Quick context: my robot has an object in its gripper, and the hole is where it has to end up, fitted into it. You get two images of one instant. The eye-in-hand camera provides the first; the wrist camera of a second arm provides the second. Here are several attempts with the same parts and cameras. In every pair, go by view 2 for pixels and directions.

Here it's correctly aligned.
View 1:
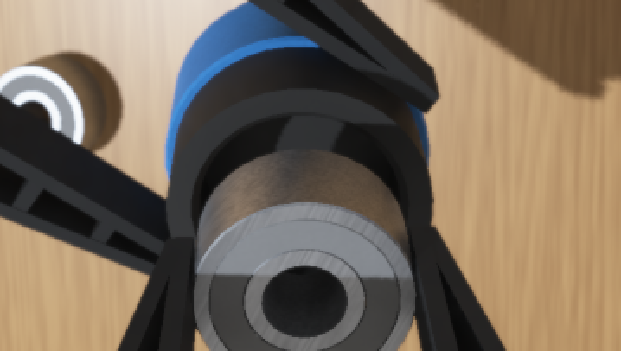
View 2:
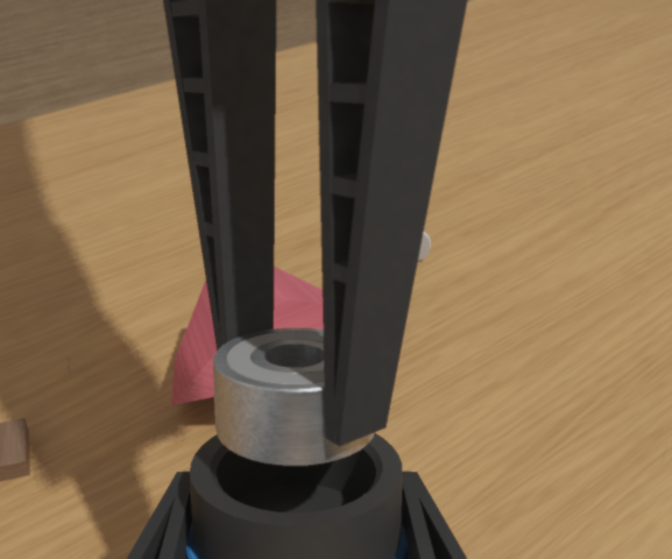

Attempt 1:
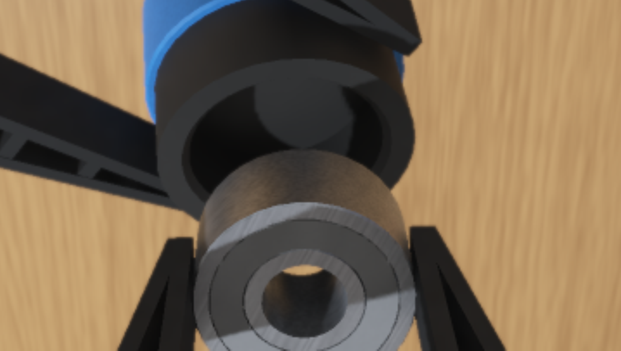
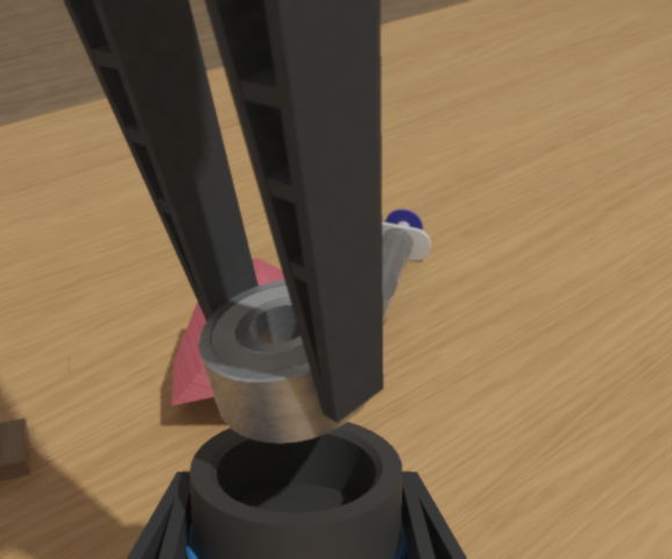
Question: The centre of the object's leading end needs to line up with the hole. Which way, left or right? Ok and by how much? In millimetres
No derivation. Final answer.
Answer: 0 mm
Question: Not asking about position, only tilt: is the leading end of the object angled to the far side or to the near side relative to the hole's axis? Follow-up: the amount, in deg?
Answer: Far side, 15.6°
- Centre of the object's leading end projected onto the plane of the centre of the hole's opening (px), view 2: (297, 462)
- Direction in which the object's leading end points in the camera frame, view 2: [0.20, 0.83, 0.52]
